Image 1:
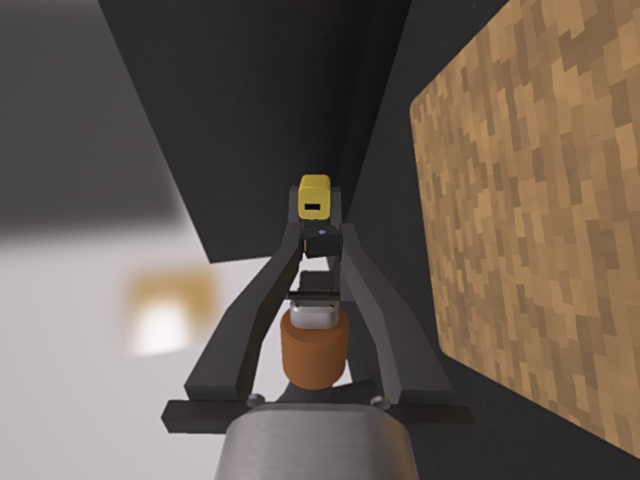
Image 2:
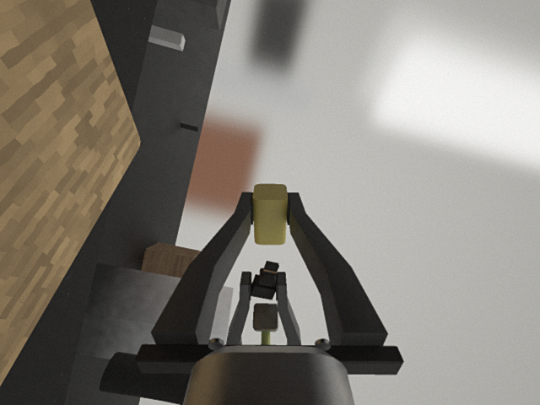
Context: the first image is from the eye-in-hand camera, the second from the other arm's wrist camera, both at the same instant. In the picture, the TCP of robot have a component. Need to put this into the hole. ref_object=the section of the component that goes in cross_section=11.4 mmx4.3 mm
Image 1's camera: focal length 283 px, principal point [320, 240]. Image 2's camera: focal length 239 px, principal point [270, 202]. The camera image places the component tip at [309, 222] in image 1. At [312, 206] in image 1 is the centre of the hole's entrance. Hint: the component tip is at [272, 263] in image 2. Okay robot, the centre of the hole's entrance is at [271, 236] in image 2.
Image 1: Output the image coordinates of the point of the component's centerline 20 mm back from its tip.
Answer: [316, 234]
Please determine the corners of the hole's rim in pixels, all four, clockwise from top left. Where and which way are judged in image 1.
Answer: [304, 203], [320, 204], [320, 209], [304, 209]
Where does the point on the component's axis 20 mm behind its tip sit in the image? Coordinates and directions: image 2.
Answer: [266, 279]
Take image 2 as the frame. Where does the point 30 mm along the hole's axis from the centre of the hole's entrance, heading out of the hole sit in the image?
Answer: [271, 264]
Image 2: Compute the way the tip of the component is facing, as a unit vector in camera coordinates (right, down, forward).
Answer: [0.27, -0.83, -0.49]
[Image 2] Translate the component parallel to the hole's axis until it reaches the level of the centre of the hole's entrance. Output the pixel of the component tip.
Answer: [273, 237]
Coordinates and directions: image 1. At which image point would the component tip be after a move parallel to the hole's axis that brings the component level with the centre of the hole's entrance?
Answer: [311, 208]
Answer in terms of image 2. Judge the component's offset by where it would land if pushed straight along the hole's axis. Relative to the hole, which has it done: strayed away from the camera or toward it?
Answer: toward
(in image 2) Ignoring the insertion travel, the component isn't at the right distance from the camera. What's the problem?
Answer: It's too close to the camera.
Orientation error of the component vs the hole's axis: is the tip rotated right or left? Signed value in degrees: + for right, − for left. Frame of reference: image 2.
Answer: 15.4
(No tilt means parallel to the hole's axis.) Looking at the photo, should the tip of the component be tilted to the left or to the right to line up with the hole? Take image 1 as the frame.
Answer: To the right.
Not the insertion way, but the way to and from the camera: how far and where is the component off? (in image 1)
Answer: 1.6 mm too far from the camera
